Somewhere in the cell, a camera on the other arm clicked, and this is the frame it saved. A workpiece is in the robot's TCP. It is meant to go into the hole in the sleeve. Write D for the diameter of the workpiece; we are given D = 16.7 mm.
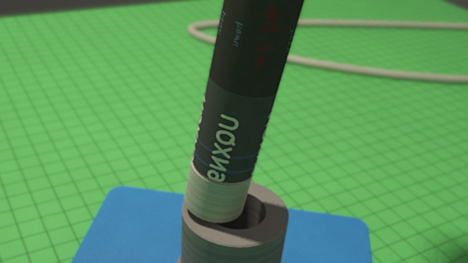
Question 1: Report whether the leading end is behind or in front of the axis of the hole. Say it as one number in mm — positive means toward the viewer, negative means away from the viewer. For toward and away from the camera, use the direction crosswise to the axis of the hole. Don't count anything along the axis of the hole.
0.2

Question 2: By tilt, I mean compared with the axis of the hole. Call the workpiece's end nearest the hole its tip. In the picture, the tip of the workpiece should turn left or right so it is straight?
right

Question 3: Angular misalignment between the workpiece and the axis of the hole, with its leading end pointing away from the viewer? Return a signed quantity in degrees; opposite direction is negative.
0.9

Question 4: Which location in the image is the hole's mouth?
(235, 209)

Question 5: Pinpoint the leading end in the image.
(213, 204)

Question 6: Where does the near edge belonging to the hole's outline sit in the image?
(234, 229)

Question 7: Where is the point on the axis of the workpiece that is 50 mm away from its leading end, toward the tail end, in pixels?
(255, 34)

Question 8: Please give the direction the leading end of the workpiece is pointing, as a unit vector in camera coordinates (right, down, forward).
[-0.22, 0.77, 0.60]

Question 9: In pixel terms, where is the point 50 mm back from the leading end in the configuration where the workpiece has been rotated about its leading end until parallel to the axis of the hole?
(224, 28)

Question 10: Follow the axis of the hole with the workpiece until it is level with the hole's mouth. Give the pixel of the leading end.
(212, 208)

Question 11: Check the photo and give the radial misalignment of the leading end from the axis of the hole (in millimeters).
6.5 mm

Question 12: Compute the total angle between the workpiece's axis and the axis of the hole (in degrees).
7.9°
